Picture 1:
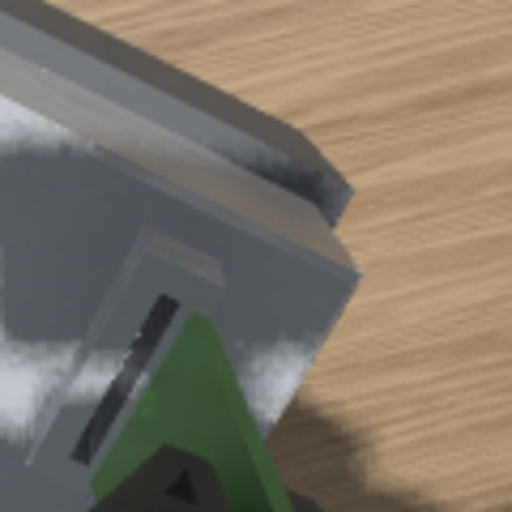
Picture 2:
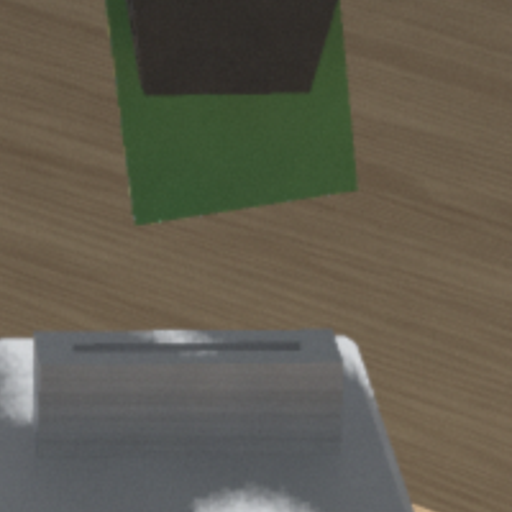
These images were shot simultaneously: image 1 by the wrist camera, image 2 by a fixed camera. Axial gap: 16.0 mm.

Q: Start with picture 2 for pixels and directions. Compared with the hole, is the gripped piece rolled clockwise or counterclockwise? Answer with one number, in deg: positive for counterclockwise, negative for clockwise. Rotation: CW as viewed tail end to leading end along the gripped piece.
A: 2

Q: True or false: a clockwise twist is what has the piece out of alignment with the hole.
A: False
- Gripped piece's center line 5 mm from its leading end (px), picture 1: (156, 435)

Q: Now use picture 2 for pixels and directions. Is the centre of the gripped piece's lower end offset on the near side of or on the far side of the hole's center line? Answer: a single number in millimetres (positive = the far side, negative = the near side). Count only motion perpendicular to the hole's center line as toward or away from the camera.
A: 1
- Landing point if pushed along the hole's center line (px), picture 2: (241, 346)
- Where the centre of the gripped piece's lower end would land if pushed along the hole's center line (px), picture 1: (144, 343)
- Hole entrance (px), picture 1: (123, 383)
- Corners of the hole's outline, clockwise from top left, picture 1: (160, 293), (181, 302), (88, 466), (68, 457)
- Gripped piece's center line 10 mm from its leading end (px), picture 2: (236, 126)
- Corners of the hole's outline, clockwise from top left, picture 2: (72, 343), (300, 341), (303, 350), (73, 352)
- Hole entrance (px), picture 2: (187, 347)
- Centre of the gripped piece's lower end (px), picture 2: (245, 204)

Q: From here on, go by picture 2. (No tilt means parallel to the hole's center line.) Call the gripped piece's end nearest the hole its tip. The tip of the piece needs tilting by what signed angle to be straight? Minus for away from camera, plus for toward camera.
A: +17°

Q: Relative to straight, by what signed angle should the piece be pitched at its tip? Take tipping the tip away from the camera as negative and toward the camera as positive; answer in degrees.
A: +17°
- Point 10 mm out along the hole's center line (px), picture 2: (189, 258)
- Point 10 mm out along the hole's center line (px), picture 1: (122, 421)
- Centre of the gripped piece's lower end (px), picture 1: (146, 403)

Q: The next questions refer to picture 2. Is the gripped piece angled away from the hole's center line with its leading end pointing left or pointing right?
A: Right

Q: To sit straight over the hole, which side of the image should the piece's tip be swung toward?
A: Left
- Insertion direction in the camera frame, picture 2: [-0.04, 0.93, 0.37]

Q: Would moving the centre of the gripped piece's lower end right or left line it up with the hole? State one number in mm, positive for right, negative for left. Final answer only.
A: -6
